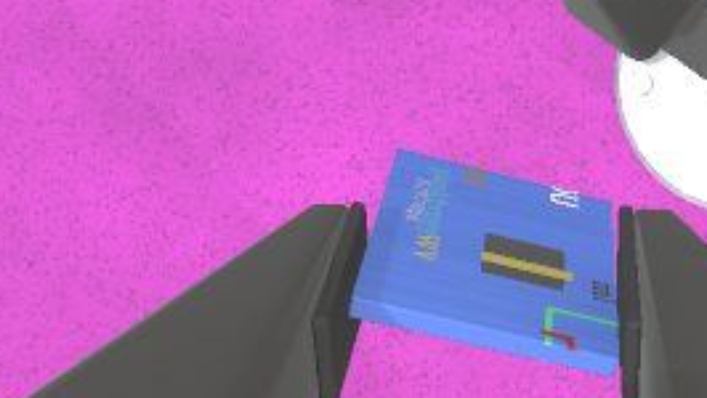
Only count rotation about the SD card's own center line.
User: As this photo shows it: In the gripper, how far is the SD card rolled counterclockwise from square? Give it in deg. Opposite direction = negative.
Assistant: -15
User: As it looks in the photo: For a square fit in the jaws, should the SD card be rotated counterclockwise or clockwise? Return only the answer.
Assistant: counterclockwise
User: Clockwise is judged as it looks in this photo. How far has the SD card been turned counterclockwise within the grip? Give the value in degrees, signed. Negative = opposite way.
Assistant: -15
